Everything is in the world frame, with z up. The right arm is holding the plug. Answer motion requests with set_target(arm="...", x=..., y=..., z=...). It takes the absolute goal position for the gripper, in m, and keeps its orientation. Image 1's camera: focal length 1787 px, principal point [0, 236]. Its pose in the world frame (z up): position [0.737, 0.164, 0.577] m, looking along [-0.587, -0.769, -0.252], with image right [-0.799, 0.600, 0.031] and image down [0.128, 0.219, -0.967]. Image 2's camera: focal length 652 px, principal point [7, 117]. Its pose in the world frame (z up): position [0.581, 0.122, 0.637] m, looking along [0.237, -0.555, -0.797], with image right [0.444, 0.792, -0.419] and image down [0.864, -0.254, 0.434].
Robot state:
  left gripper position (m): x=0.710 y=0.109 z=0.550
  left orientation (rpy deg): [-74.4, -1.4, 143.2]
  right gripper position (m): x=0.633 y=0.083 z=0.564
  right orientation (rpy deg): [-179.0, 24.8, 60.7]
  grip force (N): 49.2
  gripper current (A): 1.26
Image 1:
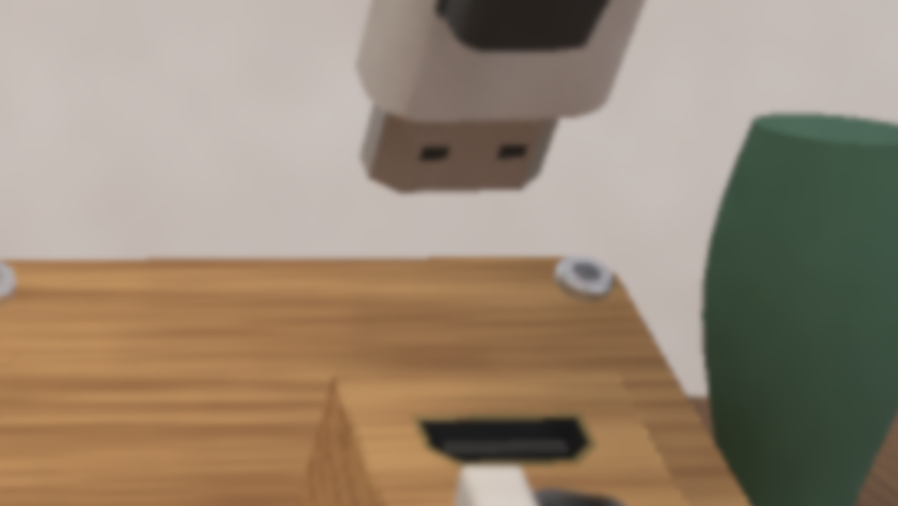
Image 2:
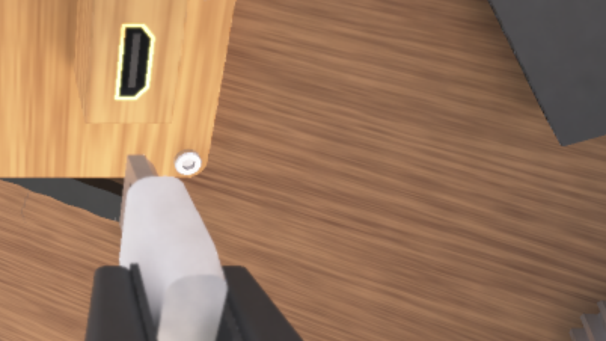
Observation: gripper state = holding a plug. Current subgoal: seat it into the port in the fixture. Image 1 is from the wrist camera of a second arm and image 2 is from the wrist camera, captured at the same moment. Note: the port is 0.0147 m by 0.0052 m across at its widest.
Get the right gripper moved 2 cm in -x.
set_target(arm="right", x=0.613, y=0.083, z=0.564)
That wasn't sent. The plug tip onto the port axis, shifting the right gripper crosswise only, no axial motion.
set_target(arm="right", x=0.625, y=0.091, z=0.563)
